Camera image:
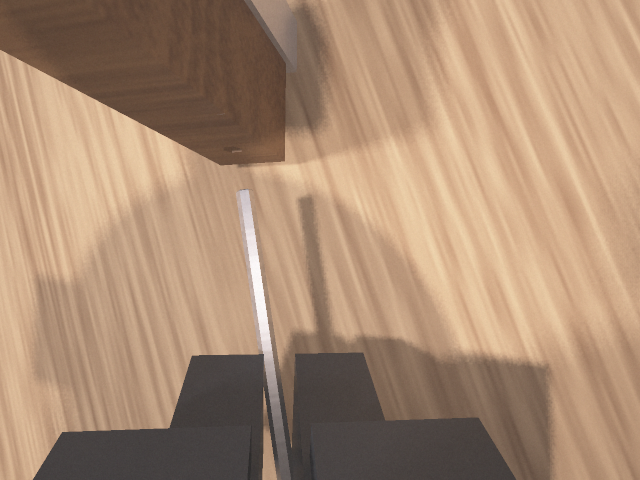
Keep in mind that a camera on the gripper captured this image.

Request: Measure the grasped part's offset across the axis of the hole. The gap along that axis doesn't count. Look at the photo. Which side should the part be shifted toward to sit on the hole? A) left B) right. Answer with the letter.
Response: A
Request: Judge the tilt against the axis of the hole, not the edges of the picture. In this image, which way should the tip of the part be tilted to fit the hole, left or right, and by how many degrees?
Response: Right, 9.0 degrees
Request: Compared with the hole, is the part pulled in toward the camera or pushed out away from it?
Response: Pulled in
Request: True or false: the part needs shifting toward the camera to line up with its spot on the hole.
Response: False
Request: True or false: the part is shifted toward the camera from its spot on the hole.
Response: True
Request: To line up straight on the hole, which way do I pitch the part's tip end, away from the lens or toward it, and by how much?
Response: Toward the lens, 3.3°
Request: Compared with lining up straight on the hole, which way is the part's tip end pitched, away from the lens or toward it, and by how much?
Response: Away from the lens, 3.3°
